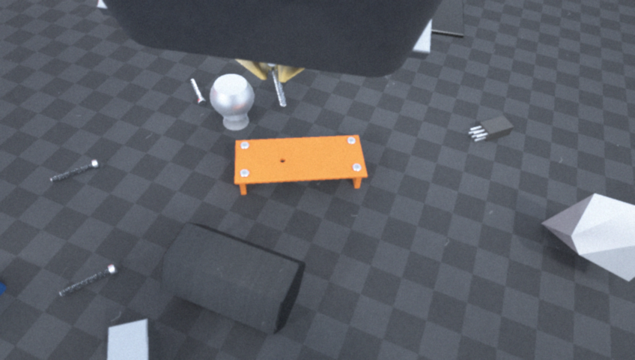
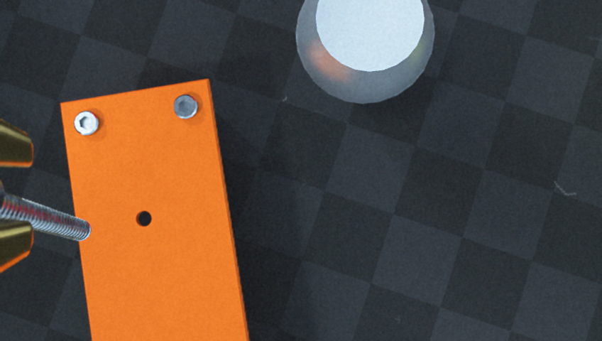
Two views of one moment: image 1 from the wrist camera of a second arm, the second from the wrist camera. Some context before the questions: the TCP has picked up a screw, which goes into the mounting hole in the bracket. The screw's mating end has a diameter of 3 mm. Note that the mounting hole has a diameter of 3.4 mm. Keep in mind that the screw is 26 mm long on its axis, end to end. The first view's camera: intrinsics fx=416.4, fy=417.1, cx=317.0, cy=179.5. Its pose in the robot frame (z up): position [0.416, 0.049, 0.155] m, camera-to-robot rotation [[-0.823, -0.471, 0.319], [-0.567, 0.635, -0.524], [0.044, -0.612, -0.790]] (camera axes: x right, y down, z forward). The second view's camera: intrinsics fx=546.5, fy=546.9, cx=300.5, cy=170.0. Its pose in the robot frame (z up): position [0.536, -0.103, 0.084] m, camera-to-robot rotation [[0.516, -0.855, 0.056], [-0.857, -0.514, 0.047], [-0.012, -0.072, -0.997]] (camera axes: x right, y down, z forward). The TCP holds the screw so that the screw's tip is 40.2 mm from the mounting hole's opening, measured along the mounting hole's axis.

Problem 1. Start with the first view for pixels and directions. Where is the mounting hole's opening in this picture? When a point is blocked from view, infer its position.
(282, 160)
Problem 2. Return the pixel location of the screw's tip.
(283, 104)
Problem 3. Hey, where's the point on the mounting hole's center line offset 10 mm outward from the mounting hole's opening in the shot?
(282, 149)
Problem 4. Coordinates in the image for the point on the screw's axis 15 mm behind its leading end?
(277, 81)
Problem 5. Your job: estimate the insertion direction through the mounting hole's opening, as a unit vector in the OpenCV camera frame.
[-0.04, 0.61, 0.79]
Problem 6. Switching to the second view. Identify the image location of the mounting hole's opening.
(143, 218)
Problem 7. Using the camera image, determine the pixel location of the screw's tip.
(81, 230)
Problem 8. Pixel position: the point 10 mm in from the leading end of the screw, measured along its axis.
(45, 219)
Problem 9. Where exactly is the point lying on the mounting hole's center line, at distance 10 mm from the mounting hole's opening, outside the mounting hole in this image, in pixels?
(128, 219)
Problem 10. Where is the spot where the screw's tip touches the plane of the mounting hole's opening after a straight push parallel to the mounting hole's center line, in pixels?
(160, 223)
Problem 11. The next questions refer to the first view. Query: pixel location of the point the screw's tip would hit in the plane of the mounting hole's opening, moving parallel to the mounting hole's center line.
(284, 156)
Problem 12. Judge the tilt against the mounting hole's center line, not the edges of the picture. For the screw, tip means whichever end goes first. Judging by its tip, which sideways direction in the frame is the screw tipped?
Right
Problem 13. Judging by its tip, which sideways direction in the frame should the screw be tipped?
Left
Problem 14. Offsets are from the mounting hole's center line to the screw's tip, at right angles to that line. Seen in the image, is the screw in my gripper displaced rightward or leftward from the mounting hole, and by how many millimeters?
Rightward, 1.4 mm
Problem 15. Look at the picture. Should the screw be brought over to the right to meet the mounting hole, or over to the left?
left
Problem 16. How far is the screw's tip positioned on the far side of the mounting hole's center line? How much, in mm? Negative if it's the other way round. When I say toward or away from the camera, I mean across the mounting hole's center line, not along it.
3.3
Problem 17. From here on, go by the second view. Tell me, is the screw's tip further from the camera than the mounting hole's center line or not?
No
